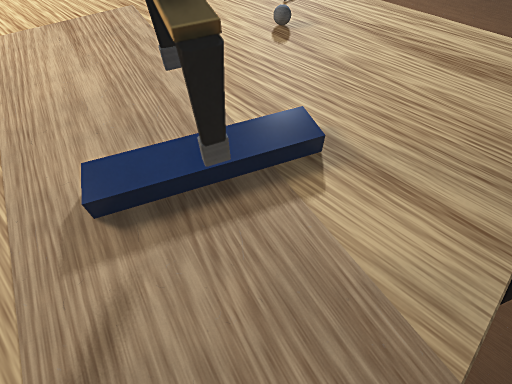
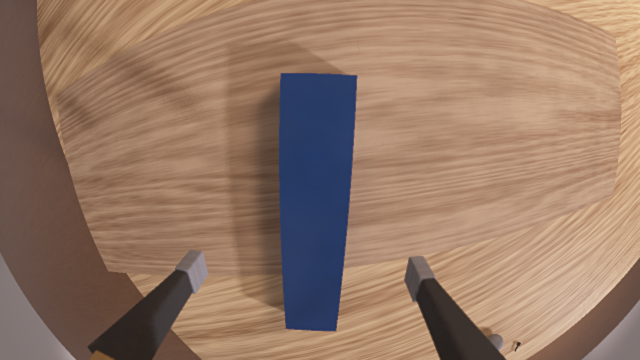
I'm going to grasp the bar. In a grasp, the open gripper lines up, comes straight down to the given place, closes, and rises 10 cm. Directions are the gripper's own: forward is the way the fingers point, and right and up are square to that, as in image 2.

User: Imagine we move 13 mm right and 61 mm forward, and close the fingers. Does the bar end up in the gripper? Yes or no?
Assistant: Yes
